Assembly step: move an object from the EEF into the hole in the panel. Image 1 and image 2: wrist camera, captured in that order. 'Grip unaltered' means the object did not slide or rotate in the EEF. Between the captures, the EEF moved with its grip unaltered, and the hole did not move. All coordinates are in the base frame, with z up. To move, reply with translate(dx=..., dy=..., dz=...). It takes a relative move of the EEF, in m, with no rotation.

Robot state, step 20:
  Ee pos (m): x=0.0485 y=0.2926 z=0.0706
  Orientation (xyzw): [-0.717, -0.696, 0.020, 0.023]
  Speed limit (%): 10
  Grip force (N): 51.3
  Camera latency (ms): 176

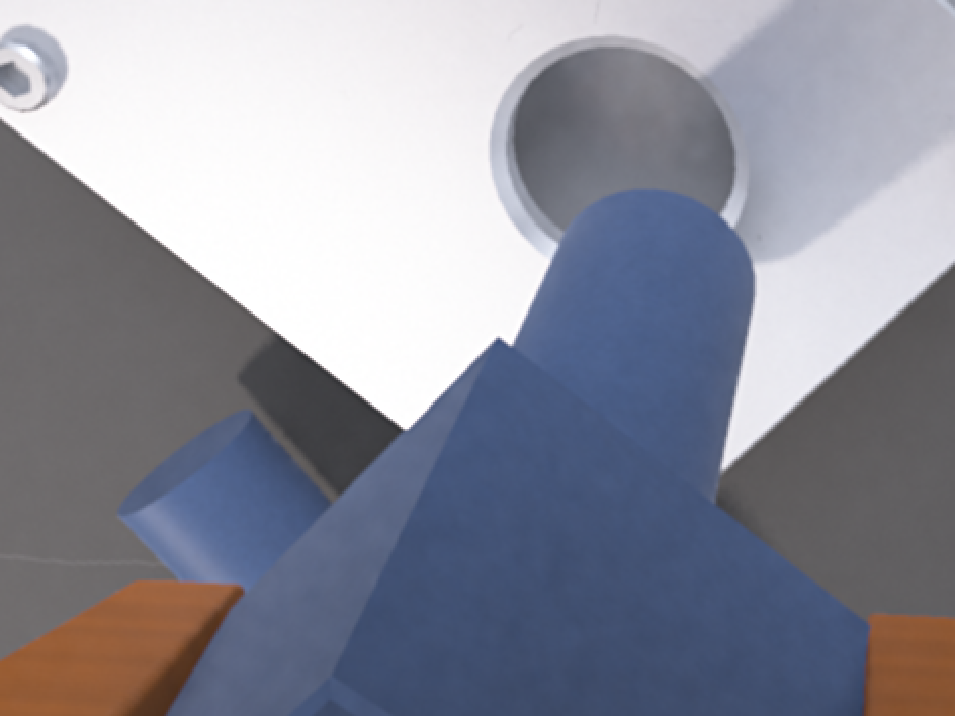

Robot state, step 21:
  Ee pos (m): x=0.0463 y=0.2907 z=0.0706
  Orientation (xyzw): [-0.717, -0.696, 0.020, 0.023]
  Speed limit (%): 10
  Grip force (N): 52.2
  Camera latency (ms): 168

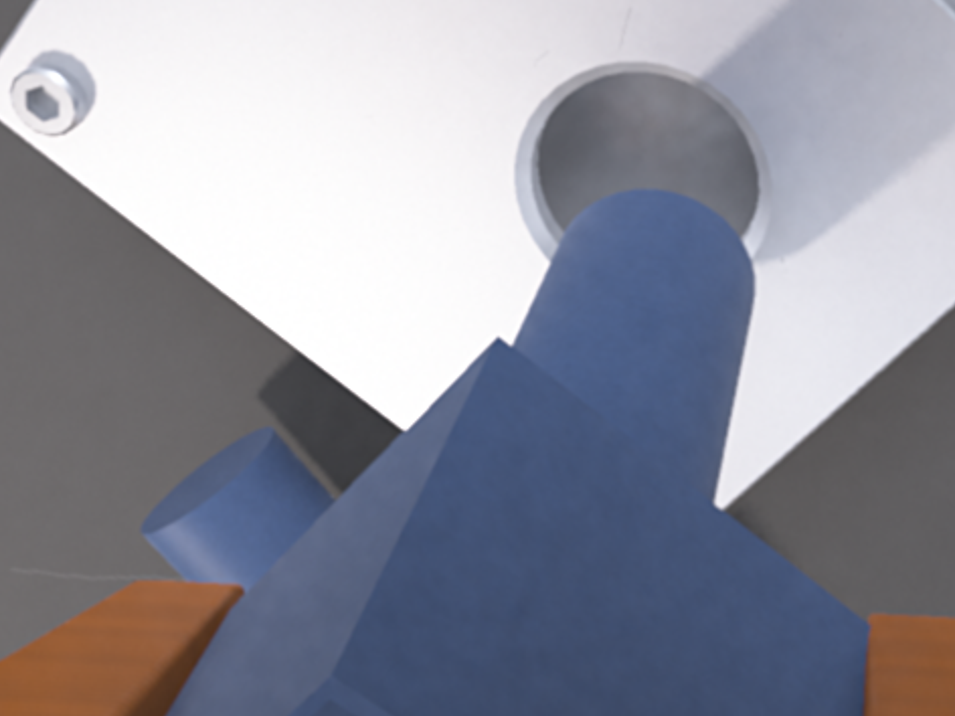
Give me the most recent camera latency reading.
168 ms
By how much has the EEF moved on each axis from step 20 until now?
x=-0.0022 y=-0.0019 z=0.0000
